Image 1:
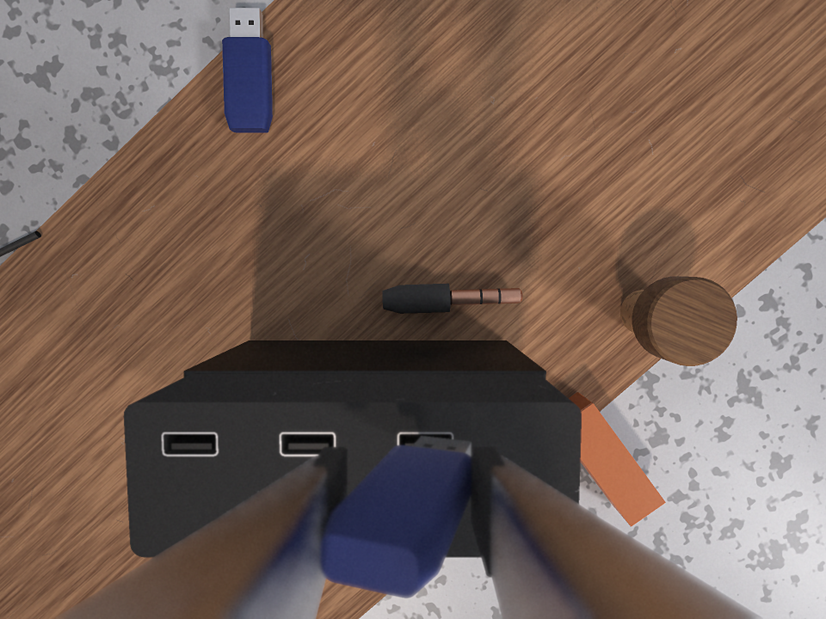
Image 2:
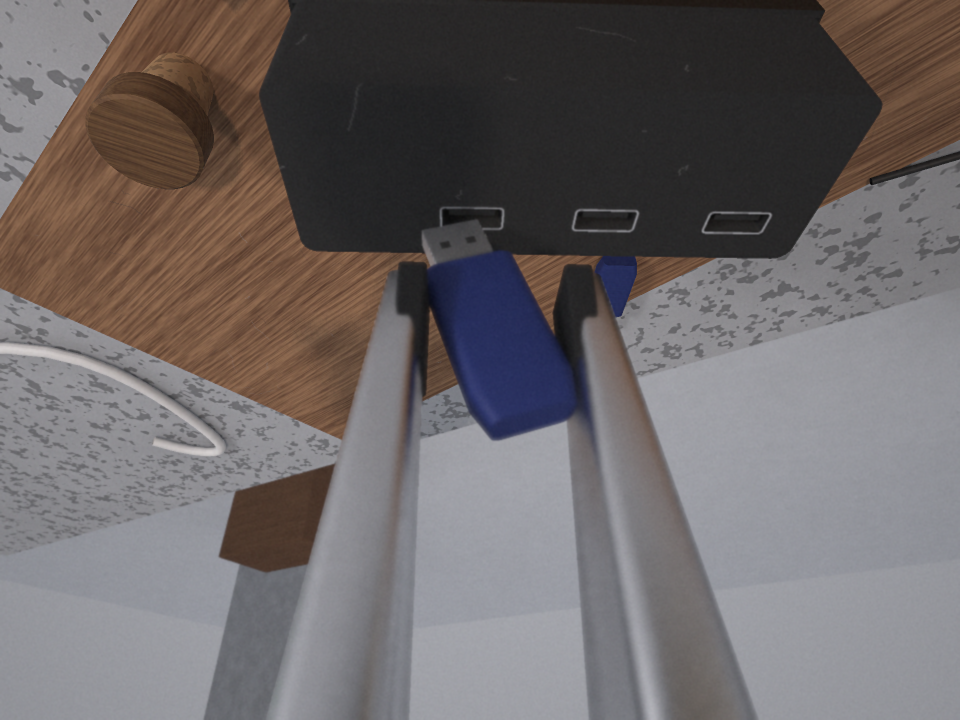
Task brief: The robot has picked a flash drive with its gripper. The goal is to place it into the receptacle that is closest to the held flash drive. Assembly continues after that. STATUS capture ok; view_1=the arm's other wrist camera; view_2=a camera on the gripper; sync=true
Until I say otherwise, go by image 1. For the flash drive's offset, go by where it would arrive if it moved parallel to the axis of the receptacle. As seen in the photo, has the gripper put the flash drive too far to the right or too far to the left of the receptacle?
It has put it too far to the right.

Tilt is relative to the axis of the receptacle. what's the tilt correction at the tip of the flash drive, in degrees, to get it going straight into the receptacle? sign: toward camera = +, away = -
+3°

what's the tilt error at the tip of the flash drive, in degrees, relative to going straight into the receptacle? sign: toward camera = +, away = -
-3°

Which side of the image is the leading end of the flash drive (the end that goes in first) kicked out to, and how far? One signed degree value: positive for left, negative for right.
-18°

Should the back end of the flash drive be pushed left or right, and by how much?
Right, 18°
